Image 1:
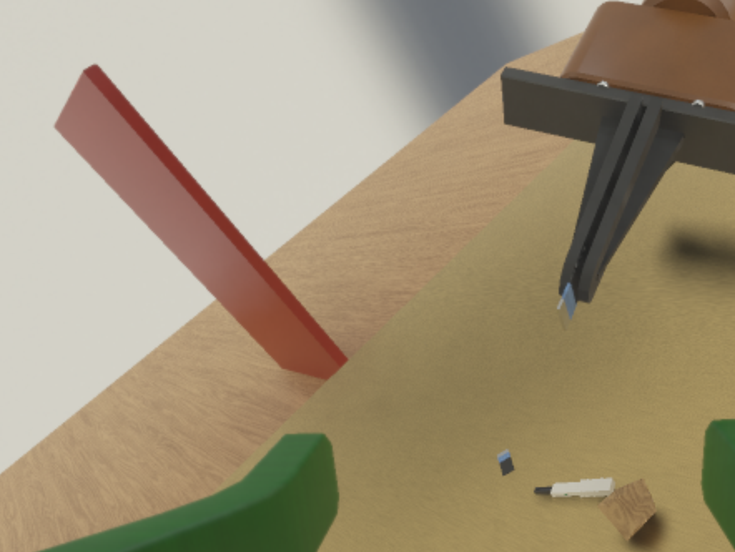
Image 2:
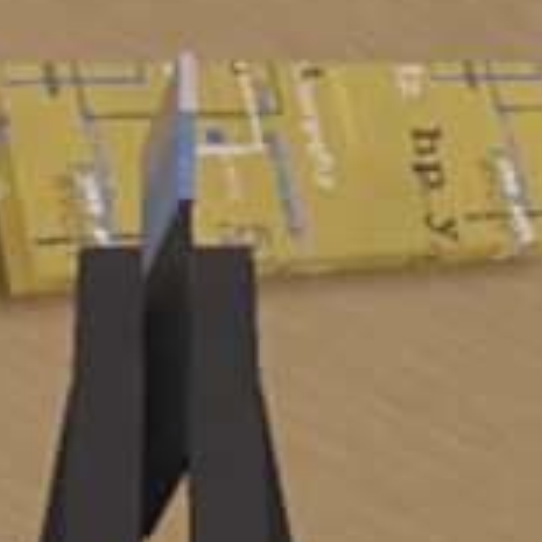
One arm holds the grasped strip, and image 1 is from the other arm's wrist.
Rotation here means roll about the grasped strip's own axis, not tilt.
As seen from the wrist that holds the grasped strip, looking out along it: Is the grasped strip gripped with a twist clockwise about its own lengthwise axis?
yes
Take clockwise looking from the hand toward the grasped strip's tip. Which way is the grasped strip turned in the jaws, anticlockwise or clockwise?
clockwise
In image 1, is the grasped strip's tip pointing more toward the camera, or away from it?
toward
